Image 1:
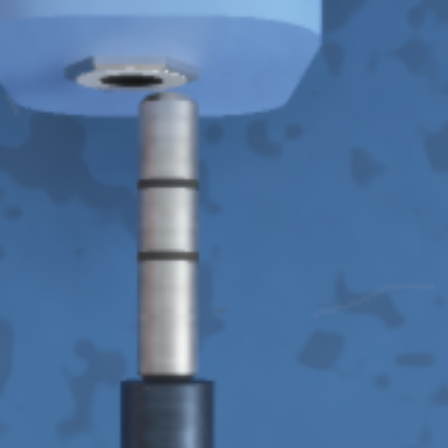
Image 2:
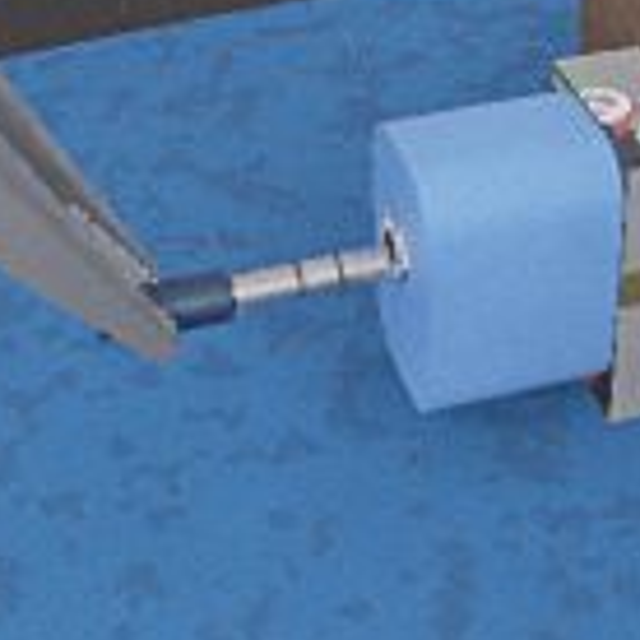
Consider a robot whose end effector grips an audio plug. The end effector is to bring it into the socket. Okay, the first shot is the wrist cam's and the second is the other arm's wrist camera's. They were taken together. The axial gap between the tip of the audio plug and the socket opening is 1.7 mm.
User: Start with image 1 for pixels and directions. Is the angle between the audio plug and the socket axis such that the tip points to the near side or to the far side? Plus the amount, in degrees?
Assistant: 0 degrees

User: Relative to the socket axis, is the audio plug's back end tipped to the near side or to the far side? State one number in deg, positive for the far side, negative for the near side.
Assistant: 0

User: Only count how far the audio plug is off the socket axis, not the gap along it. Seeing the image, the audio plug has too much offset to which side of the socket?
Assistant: The right

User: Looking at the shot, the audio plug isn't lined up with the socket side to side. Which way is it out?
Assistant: Right
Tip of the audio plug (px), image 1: (168, 96)
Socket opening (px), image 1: (131, 80)
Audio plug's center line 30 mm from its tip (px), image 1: (167, 381)
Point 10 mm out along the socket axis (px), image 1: (131, 174)
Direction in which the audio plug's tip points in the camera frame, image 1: [0.00, -1.00, 0.04]
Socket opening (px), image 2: (390, 247)
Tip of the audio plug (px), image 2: (388, 261)
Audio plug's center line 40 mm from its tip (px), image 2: (172, 306)
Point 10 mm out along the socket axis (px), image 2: (338, 258)
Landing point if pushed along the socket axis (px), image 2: (396, 259)
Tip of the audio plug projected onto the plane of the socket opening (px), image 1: (168, 80)
